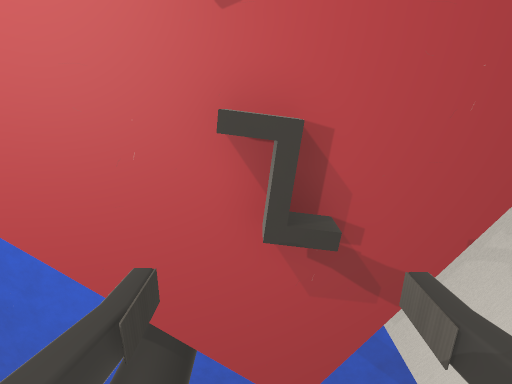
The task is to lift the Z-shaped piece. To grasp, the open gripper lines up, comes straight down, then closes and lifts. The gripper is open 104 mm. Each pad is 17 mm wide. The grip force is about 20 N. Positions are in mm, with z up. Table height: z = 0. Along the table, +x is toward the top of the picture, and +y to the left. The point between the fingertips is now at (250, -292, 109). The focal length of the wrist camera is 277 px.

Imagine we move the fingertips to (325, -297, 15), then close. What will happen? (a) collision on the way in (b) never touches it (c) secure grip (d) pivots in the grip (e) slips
e

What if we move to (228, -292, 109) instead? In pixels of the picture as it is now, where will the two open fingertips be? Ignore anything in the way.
(163, 326) and (394, 330)

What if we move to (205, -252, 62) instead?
(127, 301) and (291, 304)

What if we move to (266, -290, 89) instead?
(164, 232) and (382, 235)

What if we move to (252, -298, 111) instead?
(169, 283) and (419, 287)

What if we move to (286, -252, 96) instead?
(67, 195) and (306, 198)

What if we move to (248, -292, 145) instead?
(118, 362) and (460, 367)

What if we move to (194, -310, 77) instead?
(216, 335) and (392, 338)
